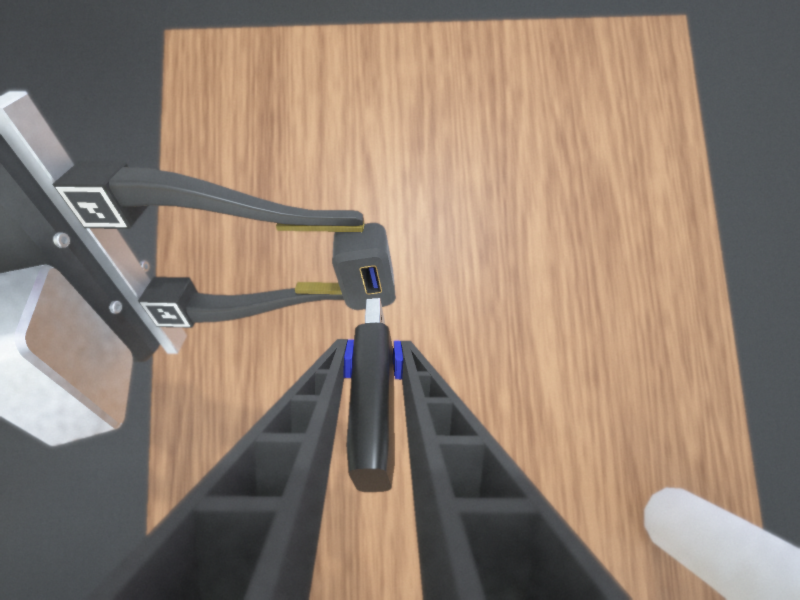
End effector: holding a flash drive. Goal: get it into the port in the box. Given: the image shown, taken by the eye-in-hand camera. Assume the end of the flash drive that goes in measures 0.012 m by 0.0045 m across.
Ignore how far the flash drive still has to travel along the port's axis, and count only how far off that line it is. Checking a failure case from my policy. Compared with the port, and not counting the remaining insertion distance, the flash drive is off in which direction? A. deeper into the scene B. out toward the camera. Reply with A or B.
A

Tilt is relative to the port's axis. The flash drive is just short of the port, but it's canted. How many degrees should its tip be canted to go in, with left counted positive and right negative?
+3.1°

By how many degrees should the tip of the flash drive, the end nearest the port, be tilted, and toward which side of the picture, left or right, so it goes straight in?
3.1° to the left

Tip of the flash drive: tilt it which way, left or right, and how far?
3.1° to the left

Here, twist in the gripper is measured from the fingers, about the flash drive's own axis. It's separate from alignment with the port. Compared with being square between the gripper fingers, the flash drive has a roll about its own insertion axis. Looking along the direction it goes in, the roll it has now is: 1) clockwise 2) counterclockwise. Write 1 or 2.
2

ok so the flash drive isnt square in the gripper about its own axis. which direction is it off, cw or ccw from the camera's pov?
ccw

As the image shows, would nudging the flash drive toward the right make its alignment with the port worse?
Yes
